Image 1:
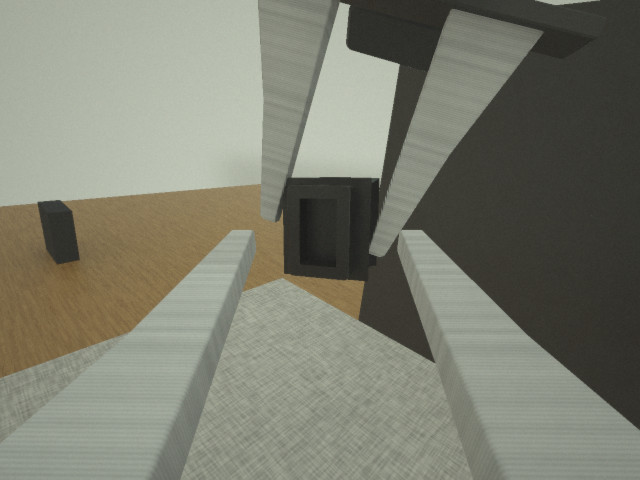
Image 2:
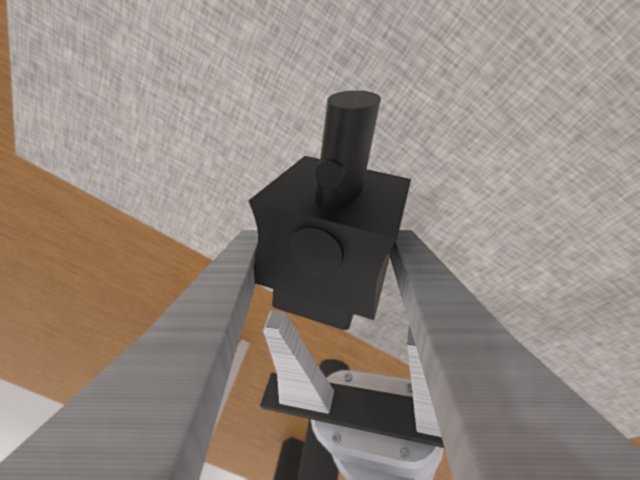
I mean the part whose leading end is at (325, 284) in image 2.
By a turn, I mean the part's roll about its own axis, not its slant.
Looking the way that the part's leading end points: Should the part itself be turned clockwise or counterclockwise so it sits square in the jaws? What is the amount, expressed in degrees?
Counterclockwise, 17°

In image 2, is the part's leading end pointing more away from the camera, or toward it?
Away
